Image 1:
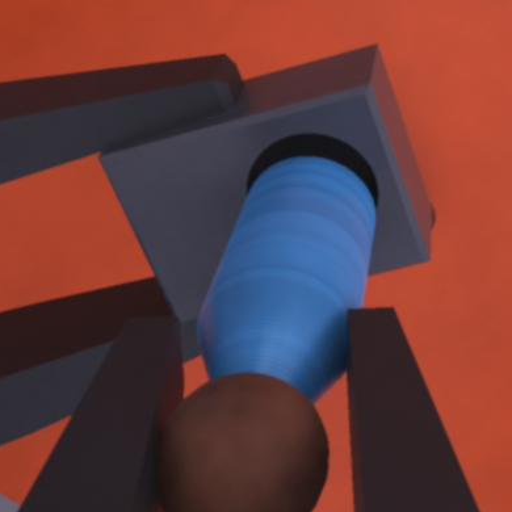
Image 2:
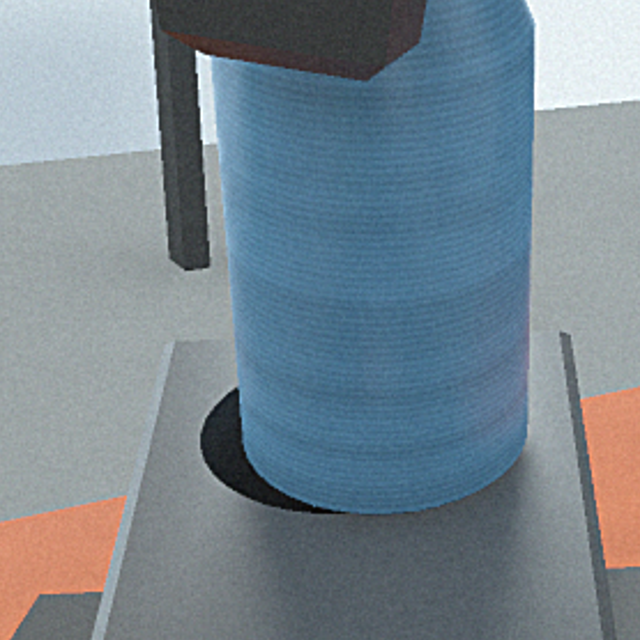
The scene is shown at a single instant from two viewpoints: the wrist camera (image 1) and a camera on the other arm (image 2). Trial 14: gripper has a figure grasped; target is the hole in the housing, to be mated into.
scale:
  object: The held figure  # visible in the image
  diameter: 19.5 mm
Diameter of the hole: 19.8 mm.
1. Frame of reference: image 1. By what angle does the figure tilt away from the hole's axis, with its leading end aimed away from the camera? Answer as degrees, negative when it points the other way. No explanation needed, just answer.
-1
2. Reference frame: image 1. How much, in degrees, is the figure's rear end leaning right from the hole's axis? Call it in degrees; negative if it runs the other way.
-1
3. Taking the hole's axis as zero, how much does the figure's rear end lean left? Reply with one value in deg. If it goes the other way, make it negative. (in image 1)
1
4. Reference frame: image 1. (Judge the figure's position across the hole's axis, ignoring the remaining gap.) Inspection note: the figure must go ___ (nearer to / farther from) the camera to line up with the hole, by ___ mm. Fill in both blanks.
Nearer to, 3.1 mm
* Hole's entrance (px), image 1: [312, 193]
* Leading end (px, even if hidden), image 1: [311, 212]
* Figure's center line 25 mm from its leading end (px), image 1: [284, 310]
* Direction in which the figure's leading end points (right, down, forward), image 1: [0.00, -0.42, 0.91]
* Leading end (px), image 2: [387, 432]
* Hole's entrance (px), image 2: [345, 428]
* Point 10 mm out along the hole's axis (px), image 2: [338, 305]
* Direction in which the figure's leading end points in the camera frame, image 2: [-0.06, 0.86, 0.51]
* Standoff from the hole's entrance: 0.3 mm
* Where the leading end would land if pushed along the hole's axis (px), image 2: [387, 436]
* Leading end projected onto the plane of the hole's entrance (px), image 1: [311, 211]
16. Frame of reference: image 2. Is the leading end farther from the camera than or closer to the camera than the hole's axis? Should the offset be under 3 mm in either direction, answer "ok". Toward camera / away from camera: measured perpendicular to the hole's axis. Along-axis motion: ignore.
ok
